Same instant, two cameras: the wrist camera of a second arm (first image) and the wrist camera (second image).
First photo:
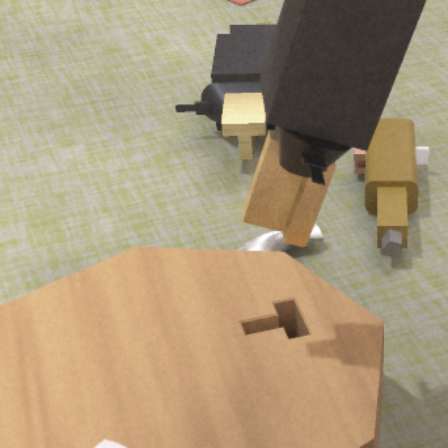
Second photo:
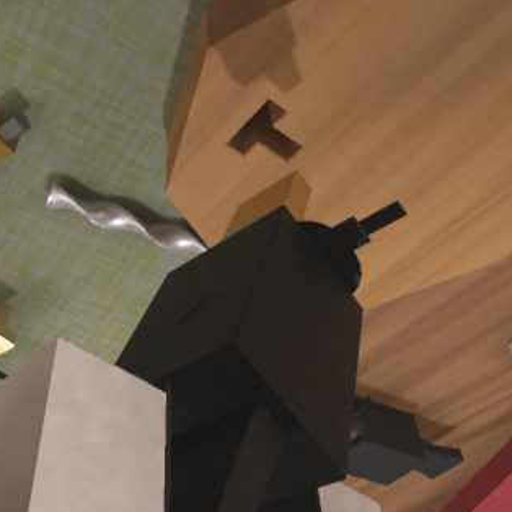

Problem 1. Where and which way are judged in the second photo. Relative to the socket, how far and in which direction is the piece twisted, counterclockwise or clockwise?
It's twisted 11.4° clockwise.
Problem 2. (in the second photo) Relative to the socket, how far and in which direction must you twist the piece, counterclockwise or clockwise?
Twist it 11.4° counterclockwise.
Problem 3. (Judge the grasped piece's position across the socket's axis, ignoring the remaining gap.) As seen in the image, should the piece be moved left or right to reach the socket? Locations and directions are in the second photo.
Left
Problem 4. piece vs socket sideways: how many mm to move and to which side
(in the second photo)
0.8 mm, left
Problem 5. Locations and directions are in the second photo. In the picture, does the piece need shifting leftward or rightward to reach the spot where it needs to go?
It needs shifting leftward.
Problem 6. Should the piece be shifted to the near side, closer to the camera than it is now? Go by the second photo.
No
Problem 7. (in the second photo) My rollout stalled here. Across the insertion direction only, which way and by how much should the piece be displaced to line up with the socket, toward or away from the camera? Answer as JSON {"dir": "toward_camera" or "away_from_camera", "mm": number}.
{"dir": "away_from_camera", "mm": 2.1}
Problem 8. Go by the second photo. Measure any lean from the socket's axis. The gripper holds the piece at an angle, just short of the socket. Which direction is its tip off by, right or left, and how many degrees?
Right, 13.1 degrees
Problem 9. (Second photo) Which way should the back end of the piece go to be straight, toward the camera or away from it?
Away from the camera, by 17.0°.
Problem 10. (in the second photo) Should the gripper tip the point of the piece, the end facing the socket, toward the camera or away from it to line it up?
Toward the camera
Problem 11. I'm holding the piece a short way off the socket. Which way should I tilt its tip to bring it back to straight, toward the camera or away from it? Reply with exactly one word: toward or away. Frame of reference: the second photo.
toward
